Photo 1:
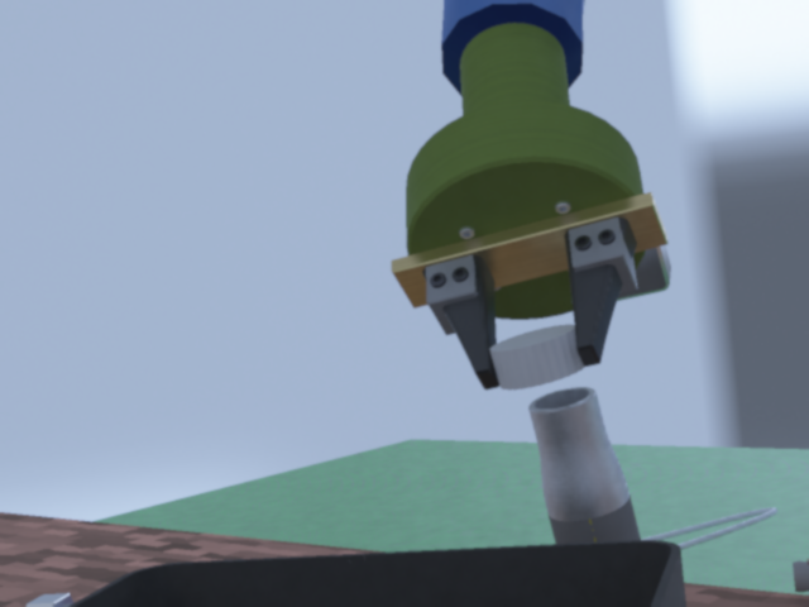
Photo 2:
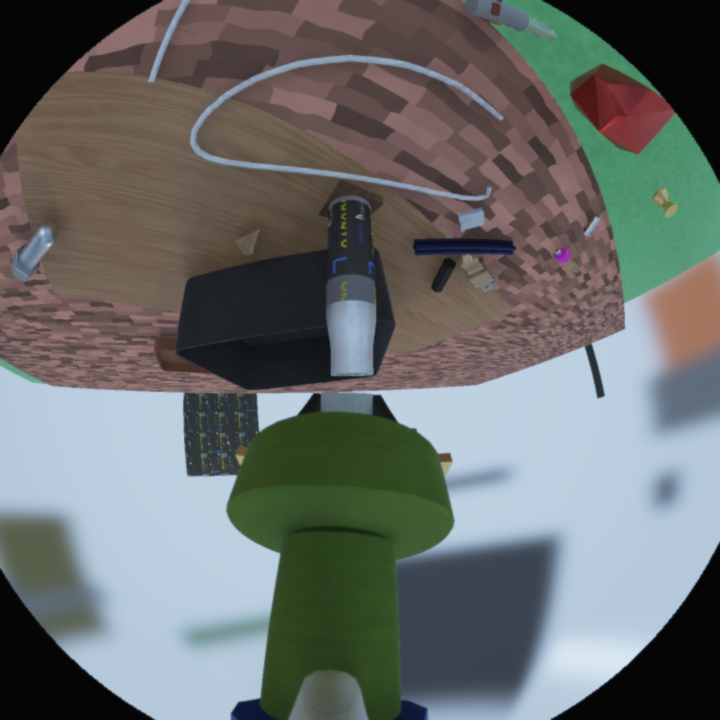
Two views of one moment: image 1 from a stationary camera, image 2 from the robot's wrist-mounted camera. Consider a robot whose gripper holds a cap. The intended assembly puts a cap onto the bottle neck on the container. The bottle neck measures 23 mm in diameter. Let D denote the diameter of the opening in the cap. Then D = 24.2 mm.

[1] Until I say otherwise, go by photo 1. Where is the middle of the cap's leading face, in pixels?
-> (543, 375)

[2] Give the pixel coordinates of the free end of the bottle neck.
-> (561, 398)

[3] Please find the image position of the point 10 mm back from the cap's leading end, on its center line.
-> (535, 346)

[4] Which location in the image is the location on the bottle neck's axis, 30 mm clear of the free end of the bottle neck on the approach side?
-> (540, 312)

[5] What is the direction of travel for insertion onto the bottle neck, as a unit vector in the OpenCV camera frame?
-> [0.26, 0.95, 0.19]

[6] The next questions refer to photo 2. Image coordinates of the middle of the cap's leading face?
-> (346, 393)

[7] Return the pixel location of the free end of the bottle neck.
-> (352, 375)

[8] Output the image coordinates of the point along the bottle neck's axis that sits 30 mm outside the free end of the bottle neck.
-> (353, 430)

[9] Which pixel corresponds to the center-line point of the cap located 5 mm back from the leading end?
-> (346, 402)

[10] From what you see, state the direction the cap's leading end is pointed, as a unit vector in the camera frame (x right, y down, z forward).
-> [0.02, -0.98, 0.17]

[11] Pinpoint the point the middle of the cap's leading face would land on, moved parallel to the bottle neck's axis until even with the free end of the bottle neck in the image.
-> (346, 375)

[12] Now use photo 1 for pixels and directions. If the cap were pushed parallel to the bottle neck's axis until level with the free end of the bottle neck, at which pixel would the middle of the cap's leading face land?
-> (550, 405)

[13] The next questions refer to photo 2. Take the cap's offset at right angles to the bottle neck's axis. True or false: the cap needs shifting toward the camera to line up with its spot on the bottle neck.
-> True

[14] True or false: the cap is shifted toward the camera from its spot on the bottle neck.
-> False

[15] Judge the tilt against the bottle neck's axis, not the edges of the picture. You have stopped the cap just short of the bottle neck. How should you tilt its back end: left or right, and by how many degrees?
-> Right, 2°

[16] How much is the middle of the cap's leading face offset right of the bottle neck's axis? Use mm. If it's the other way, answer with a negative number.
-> -3.1

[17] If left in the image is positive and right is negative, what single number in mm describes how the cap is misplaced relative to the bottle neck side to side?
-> +3.1 mm

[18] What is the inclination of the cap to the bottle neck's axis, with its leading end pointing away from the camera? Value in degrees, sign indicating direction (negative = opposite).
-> 4

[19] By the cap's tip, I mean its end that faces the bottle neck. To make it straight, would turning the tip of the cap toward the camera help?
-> Yes

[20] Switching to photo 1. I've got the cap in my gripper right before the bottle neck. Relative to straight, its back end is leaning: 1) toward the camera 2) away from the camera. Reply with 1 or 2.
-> 2

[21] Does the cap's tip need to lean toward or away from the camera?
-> It needs to lean away from the camera.
